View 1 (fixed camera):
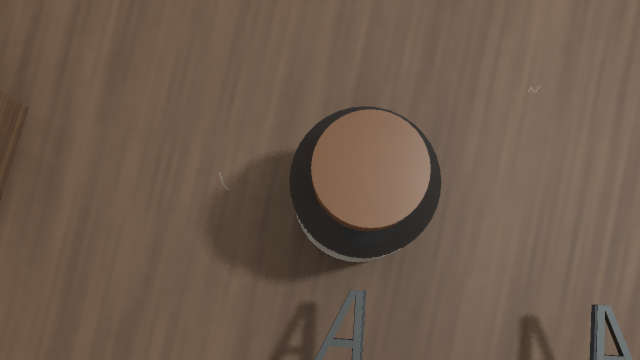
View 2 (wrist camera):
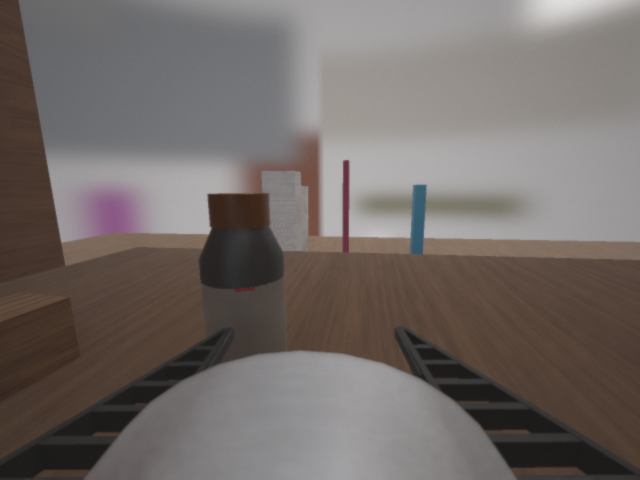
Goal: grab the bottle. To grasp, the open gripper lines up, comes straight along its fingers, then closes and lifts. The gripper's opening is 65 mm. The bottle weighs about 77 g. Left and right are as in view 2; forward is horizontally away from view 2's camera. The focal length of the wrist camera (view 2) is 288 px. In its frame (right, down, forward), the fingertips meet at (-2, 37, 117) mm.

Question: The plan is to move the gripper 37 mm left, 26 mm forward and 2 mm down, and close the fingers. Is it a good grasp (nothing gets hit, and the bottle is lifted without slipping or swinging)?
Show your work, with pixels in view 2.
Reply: Open fingertips: (175, 310) and (306, 309)
Their height above the table: 43 mm
Way in: clear.
The fingers overlap it by 17 mm from their tips.
Width at the pads: 38 mm
Once gripped, the pads press on it about 10° from head-on.
Weight: about 77 g
Center of mass: (245, 304)
The pads can hold that.
Answer: Yes.

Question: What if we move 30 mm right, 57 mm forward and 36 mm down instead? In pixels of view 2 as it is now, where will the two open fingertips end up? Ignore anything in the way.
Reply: (312, 340) and (417, 339)

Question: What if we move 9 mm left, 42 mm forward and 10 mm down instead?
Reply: (241, 311) and (358, 310)

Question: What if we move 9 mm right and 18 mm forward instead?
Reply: (263, 313) and (403, 312)

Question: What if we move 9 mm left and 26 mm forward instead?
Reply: (230, 306) and (362, 305)

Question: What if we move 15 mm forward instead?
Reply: (243, 316) and (386, 315)

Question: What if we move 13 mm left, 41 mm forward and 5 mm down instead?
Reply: (232, 304) and (351, 303)

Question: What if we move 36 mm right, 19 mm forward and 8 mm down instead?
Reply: (323, 327) and (459, 326)

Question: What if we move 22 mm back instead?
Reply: (215, 364) and (411, 363)
